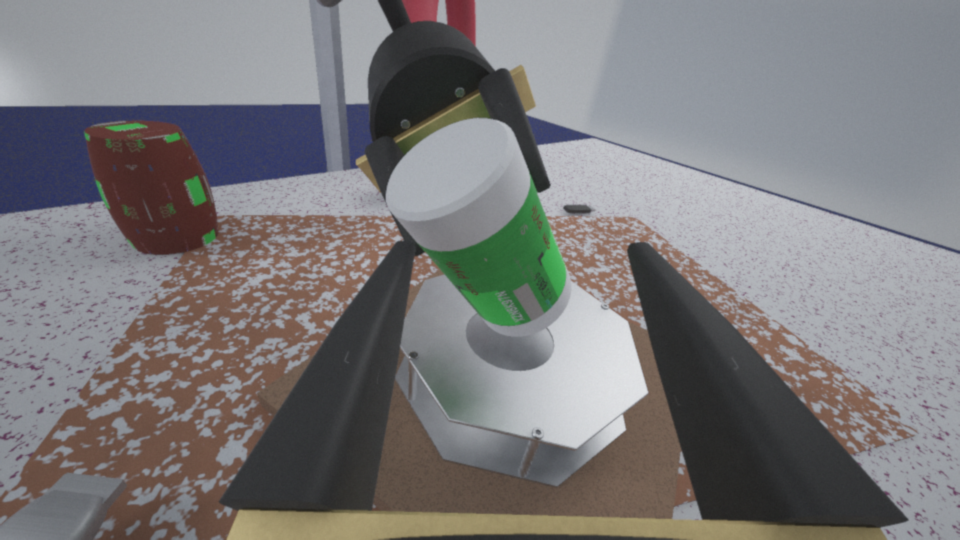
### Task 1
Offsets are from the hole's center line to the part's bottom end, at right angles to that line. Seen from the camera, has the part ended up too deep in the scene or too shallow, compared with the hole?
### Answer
Too shallow
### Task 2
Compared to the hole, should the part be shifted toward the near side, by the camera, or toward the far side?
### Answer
Toward the far side, 2.6 mm.
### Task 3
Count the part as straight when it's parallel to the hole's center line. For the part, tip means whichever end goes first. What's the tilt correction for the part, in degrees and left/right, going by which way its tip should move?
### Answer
25° left
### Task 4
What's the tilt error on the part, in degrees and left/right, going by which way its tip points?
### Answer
25° right
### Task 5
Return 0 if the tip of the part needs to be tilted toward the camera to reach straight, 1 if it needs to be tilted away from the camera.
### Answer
0
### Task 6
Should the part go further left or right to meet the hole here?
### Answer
left
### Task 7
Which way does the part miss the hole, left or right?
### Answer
right
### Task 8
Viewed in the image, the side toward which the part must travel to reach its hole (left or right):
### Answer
Left
